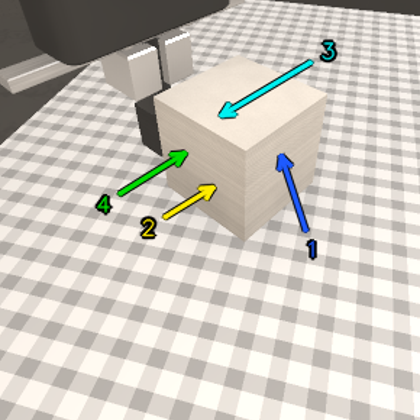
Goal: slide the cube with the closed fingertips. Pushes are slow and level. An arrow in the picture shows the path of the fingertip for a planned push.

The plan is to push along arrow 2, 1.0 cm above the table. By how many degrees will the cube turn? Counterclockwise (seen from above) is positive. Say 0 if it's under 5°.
0
